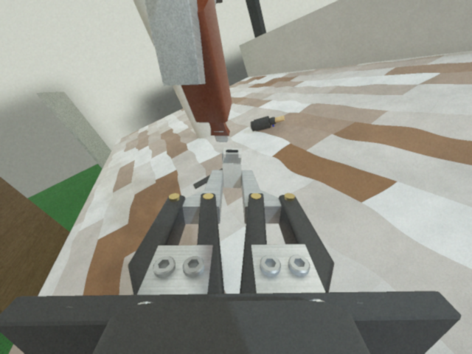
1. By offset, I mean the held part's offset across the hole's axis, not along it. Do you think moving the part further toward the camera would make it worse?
Yes
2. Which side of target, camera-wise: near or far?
Near.
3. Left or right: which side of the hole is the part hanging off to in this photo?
left
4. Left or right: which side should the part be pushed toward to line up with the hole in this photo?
right
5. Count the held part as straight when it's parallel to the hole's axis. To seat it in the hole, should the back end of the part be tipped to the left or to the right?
right
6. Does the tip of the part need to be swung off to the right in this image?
No.
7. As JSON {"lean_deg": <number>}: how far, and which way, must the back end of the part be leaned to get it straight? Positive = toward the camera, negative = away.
{"lean_deg": -25}
